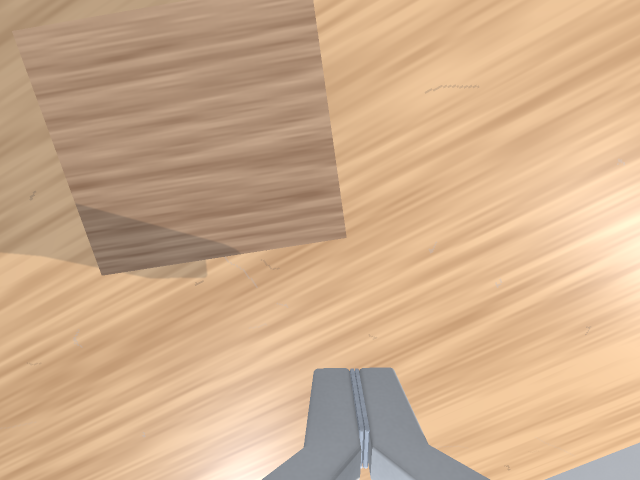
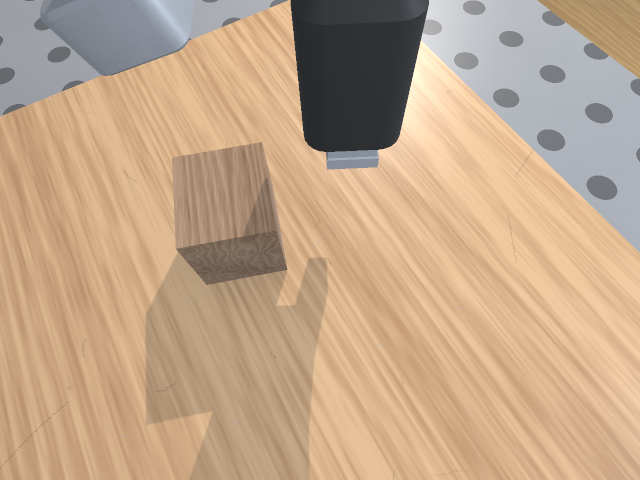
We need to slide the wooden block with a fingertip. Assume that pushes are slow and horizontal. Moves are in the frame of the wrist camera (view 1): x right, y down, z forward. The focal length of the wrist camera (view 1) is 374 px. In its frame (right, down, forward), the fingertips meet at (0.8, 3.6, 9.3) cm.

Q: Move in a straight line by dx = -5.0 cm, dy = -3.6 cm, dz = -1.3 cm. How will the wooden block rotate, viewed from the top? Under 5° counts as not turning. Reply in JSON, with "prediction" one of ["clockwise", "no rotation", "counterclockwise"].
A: {"prediction": "clockwise"}

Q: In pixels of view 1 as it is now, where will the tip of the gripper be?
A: (126, 242)

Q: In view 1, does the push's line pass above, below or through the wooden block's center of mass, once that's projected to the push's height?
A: Below it

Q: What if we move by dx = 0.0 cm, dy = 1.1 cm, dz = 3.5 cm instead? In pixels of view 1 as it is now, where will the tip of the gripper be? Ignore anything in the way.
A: (344, 377)

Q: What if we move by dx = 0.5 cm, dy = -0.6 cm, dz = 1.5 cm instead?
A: (365, 344)

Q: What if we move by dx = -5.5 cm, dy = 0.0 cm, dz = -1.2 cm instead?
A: (102, 407)

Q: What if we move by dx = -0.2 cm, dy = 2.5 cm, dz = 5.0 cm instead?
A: (336, 399)

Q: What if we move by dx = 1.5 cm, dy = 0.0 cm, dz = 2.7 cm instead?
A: (391, 352)

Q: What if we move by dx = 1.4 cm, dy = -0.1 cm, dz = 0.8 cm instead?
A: (403, 369)

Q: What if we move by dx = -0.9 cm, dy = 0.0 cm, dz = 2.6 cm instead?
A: (318, 353)
